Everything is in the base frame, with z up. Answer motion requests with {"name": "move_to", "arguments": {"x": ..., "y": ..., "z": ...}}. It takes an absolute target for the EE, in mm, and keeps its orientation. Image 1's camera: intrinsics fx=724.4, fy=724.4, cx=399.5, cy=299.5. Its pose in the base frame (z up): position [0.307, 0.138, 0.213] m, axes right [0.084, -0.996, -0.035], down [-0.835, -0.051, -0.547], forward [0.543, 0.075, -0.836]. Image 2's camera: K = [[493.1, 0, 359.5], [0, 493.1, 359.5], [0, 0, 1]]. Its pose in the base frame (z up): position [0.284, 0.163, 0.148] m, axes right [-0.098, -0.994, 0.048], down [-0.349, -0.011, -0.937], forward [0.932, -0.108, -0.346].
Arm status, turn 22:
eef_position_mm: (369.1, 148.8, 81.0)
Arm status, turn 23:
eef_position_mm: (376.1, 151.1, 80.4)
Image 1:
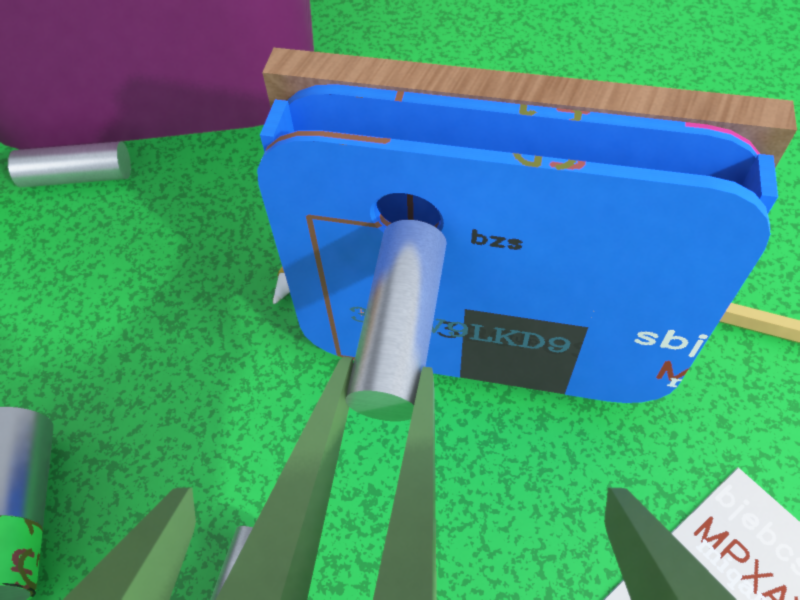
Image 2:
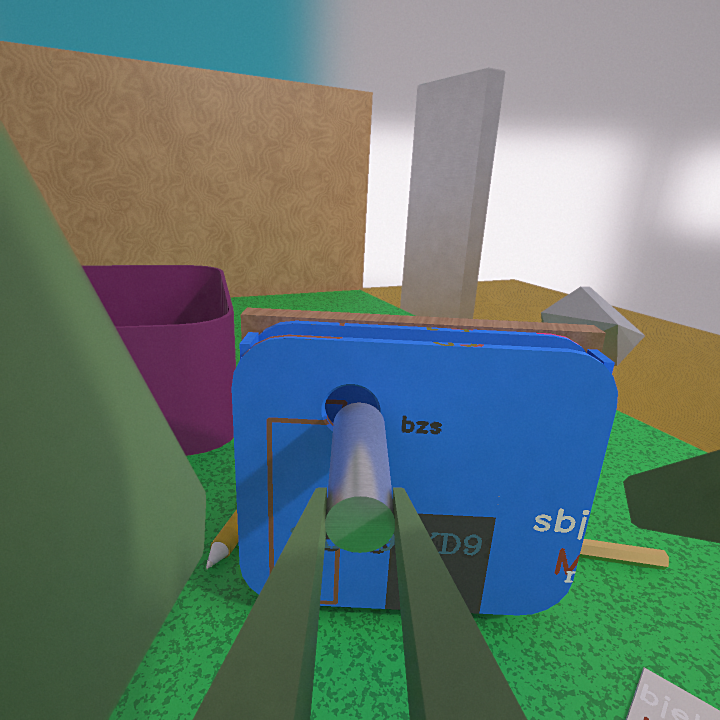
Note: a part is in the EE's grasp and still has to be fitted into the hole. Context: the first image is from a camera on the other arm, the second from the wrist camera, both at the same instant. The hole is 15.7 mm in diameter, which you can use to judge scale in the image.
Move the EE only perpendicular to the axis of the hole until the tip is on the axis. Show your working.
Now at (376.1, 151.1, 80.4)
Move by (0.3, 2.5, 2.5)
x: 376.1 + 0.3 = 376.4
y: 151.1 + 2.5 = 153.6
z: 80.4 + 2.5 = 82.9
Answer: {"name": "move_to", "arguments": {"x": 376.4, "y": 153.6, "z": 82.9}}
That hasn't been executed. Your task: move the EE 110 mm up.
{"name": "move_to", "arguments": {"x": 376.1, "y": 151.1, "z": 190.4}}
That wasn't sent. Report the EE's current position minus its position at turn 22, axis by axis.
(7.0, 2.3, -0.6)
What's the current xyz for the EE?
(376.1, 151.1, 80.4)
